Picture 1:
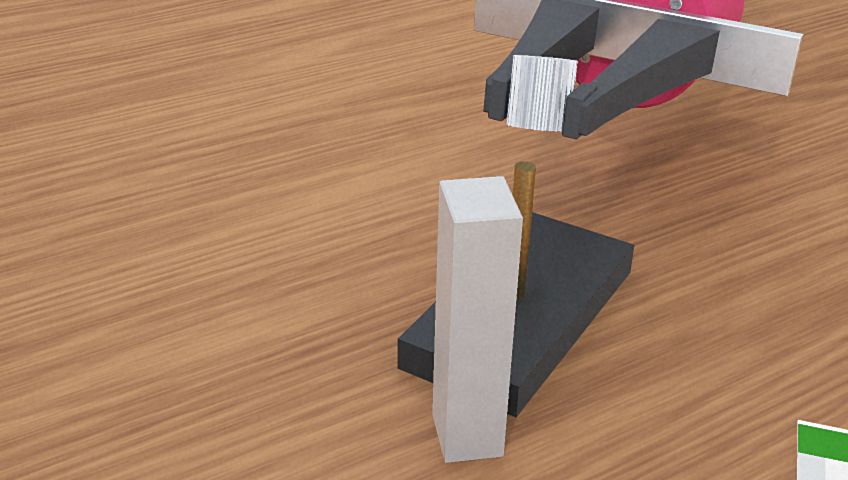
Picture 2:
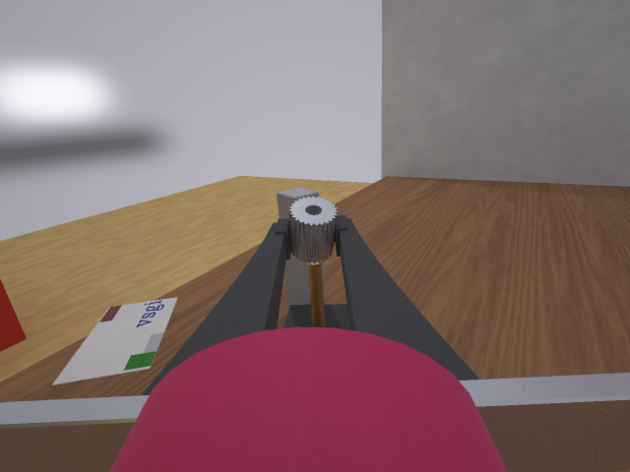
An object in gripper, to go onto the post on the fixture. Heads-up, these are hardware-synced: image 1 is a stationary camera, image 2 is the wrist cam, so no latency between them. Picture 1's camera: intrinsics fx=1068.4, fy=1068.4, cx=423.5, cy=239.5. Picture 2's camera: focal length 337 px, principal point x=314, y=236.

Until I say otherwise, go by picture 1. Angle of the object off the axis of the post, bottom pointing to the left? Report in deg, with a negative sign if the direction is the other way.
1

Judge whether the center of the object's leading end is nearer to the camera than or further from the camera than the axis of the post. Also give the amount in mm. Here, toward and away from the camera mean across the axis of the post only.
7.6 mm further

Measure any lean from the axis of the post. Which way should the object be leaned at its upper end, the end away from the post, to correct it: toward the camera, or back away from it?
Toward the camera

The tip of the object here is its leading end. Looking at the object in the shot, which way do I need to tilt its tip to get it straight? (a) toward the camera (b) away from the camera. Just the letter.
b
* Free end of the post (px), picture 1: x=525, y=166
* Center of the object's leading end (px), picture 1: x=538, y=127
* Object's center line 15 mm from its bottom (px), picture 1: x=542, y=82
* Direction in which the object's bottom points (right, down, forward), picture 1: [-0.08, 0.97, 0.21]
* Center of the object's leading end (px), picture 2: x=311, y=248
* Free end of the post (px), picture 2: x=314, y=261
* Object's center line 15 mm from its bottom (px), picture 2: x=313, y=224
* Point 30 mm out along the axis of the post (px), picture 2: x=310, y=206
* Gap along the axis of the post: 11.2 mm
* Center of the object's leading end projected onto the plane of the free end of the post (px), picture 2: x=313, y=268
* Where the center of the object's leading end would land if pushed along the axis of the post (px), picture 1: x=535, y=156

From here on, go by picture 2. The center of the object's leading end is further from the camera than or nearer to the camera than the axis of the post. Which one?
Nearer

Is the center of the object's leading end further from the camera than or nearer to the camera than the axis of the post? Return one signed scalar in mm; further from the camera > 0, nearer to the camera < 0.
-8.2

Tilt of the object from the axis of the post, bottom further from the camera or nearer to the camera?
Further

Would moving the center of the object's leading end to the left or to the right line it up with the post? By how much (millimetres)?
0.7 mm right

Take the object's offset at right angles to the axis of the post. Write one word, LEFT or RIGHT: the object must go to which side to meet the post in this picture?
RIGHT
